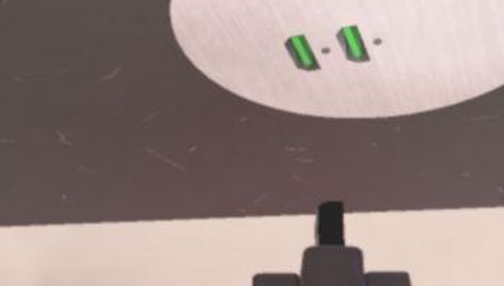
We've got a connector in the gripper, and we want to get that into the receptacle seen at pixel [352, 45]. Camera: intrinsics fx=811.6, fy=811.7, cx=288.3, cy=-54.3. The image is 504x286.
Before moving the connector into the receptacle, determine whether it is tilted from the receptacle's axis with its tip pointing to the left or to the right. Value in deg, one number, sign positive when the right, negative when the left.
1.0

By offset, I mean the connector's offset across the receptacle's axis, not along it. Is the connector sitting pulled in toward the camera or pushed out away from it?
Pushed out away from the camera, 1.3 mm.

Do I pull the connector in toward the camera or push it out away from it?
Pull it in toward the camera, 1.3 mm.
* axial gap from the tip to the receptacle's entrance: 35.8 mm
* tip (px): (327, 214)
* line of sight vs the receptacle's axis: 57.0°
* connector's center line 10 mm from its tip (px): (329, 269)

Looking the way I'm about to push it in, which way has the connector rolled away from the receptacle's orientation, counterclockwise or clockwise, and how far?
Clockwise, 18.1°.

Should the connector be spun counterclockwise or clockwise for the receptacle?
Counterclockwise
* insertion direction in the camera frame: [-0.02, -0.76, 0.65]
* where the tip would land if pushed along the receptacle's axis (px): (319, 50)
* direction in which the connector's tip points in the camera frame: [0.00, -0.77, 0.63]

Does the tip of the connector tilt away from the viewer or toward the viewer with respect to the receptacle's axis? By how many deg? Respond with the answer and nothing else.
toward, 0.8°

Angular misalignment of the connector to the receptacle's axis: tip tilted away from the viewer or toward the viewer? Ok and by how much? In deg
toward, 0.8°
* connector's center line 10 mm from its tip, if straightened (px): (330, 269)
